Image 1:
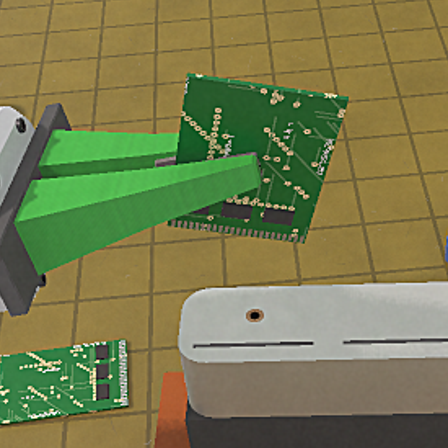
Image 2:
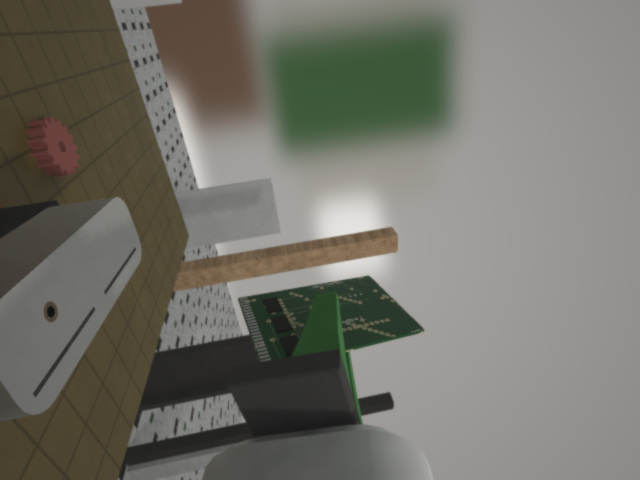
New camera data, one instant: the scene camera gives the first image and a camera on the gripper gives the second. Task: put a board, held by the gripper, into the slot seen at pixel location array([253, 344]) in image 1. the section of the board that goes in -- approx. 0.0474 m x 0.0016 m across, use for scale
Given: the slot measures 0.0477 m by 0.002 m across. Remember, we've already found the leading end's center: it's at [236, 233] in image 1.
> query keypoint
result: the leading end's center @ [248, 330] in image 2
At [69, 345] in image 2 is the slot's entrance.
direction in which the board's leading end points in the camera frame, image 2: [-0.93, 0.12, -0.36]
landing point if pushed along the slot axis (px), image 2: [77, 362]
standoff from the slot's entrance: 66.4 mm
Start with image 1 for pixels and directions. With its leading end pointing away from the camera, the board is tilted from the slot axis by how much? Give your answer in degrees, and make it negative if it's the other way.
11
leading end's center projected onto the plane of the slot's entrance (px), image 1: [251, 361]
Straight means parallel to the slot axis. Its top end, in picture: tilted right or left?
right
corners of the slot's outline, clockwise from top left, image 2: [93, 306], [95, 309], [35, 397], [32, 393]
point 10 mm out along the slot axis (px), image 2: [96, 339]
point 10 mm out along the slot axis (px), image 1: [251, 327]
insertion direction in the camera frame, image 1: [0.05, 0.71, 0.70]
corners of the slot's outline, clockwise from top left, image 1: [193, 344], [313, 341], [313, 345], [193, 347]
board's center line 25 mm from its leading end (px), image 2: [306, 318]
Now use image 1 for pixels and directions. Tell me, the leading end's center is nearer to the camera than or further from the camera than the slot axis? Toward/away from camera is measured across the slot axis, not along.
nearer
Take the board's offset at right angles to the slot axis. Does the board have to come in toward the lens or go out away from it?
out
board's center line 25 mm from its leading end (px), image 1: [246, 185]
